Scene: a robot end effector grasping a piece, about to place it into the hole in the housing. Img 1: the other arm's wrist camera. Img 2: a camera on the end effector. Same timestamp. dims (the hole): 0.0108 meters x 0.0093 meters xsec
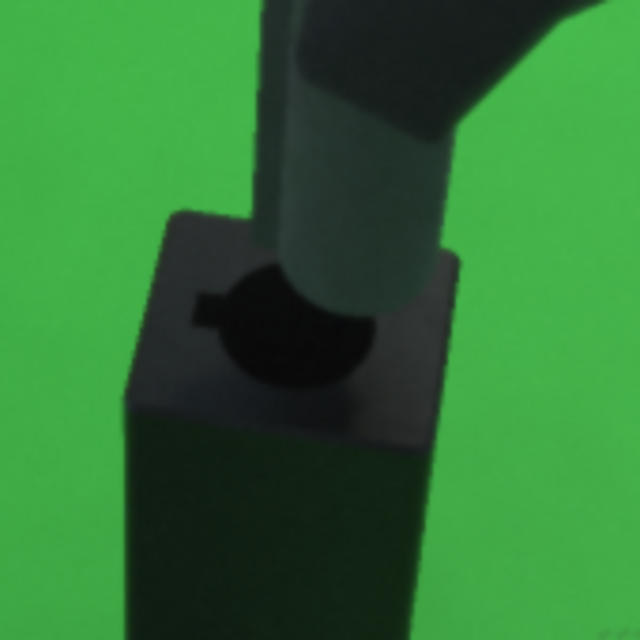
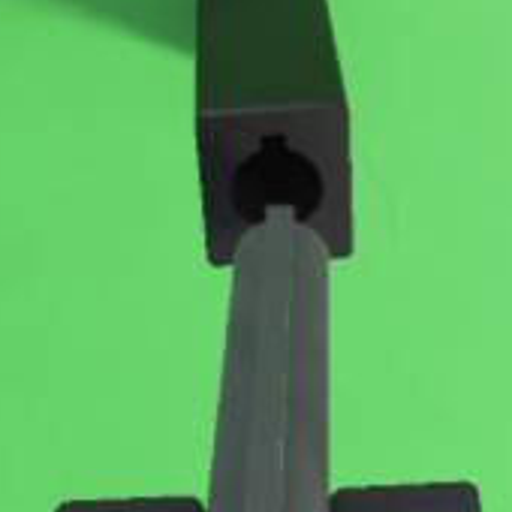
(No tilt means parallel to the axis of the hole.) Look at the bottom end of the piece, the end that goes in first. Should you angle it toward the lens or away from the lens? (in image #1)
toward
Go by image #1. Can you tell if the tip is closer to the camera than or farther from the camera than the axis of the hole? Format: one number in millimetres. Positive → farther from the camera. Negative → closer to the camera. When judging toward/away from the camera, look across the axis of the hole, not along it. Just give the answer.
-0.3
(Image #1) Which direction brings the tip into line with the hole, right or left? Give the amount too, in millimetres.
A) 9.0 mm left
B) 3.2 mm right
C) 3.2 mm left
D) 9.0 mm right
C
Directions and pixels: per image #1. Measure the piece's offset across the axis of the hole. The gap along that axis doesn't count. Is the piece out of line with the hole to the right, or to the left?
right
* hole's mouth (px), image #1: (296, 323)
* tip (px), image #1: (358, 248)
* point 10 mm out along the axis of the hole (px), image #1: (304, 215)
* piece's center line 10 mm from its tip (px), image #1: (368, 144)
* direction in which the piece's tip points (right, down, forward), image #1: [-0.06, 0.67, 0.74]
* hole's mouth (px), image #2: (276, 189)
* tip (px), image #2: (281, 259)
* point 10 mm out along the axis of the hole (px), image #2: (281, 243)
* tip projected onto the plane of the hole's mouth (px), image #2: (278, 216)
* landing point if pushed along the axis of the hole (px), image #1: (350, 331)
